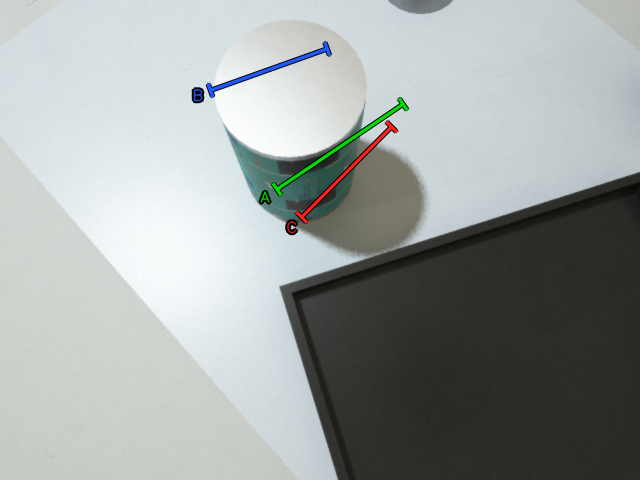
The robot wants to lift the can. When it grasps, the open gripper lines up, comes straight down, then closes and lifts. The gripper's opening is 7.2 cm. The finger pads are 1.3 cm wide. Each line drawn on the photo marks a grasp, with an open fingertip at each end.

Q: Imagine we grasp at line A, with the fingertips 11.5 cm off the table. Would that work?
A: No.
